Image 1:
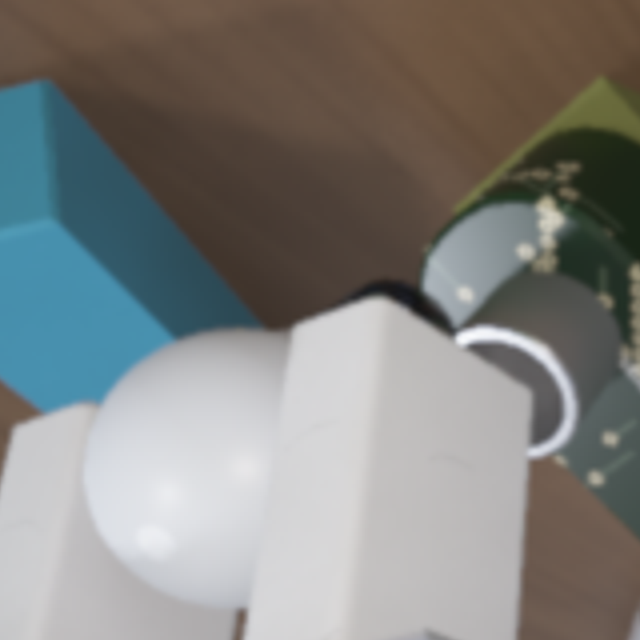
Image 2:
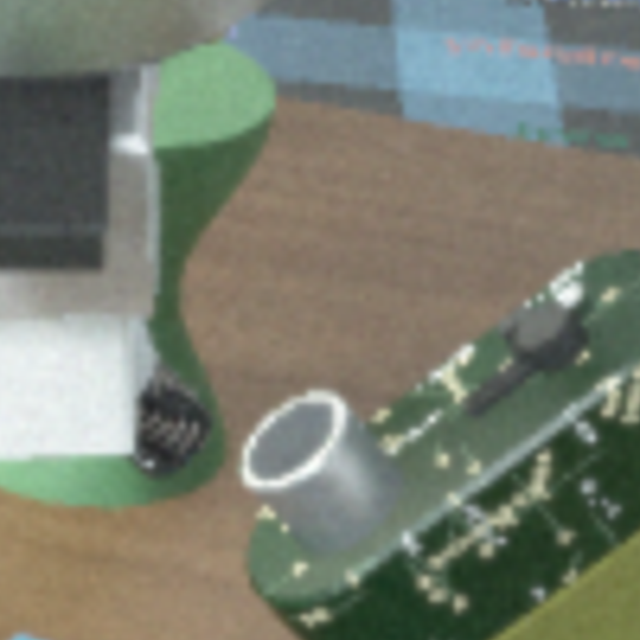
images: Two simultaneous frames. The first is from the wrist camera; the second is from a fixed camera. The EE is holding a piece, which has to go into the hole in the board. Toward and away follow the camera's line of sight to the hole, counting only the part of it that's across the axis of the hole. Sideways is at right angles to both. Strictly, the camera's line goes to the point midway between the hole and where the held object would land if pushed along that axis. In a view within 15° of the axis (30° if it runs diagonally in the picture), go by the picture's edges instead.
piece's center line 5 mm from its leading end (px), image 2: (153, 419)
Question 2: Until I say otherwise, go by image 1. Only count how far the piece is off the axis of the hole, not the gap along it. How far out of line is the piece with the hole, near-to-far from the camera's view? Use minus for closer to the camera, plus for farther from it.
-5 mm
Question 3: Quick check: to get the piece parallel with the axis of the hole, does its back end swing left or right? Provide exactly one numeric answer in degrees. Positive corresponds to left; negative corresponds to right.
-3
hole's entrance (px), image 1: (504, 395)
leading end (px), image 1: (404, 333)
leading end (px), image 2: (178, 444)
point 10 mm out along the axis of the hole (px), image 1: (461, 447)
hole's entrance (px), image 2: (292, 440)
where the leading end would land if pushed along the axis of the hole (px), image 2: (213, 482)
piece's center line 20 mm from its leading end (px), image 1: (286, 434)
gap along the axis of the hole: 8 mm
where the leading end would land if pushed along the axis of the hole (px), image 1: (440, 297)
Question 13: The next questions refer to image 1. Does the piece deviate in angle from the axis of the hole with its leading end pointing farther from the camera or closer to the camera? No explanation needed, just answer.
farther
